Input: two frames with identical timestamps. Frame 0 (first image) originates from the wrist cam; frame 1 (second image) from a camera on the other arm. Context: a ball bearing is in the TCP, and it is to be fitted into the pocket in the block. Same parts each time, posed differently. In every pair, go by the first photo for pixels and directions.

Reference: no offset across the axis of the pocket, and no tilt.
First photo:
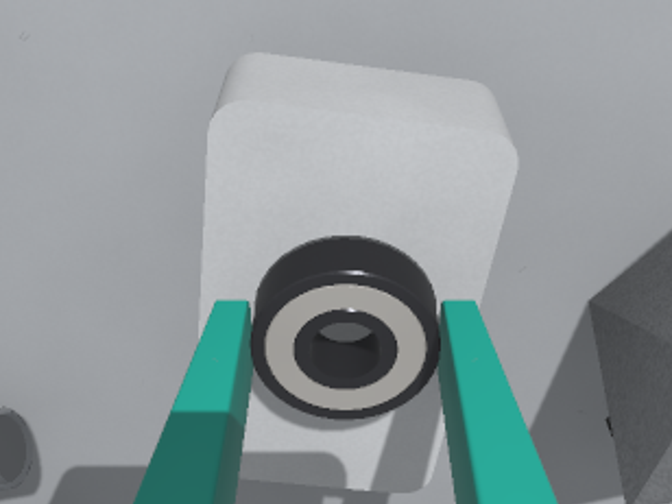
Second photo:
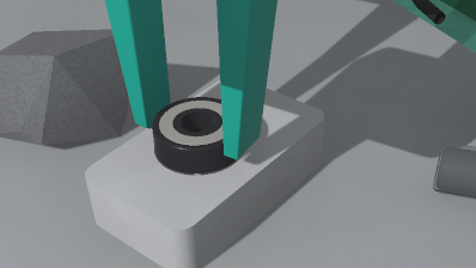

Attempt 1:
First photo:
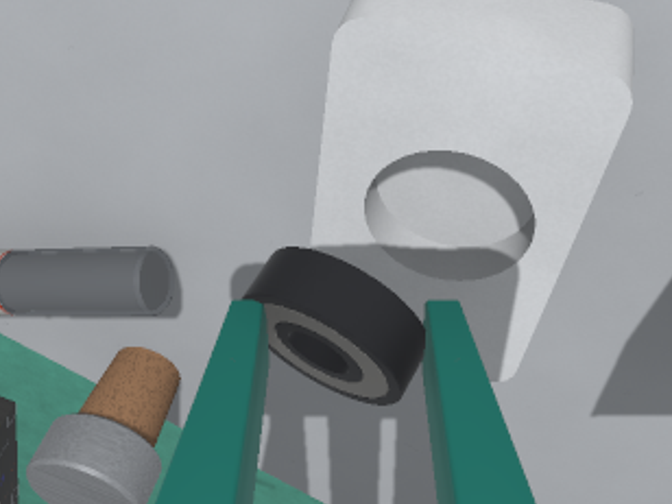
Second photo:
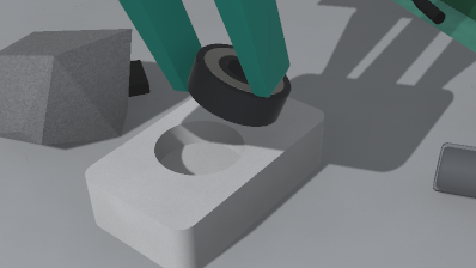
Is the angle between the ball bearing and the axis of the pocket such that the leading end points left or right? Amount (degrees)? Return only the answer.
13° right

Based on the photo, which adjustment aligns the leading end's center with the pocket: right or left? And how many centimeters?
1.27 cm right

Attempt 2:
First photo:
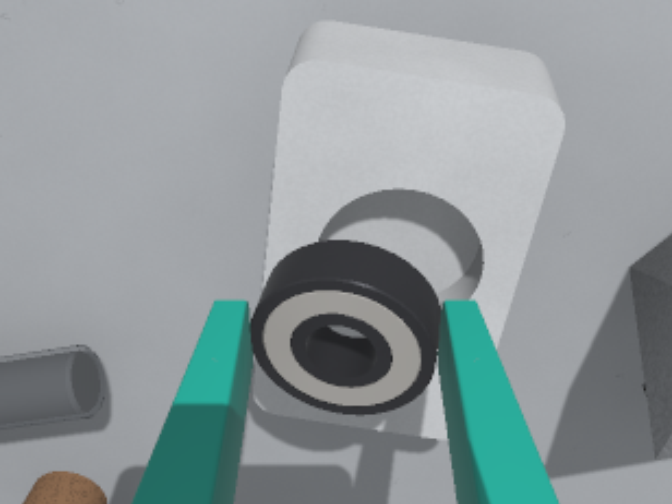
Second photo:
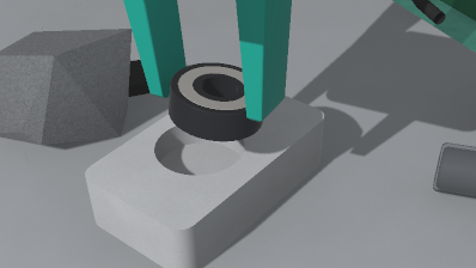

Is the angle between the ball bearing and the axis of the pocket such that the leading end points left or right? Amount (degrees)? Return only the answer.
7° right

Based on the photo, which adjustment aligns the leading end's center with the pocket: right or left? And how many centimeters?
0.77 cm right
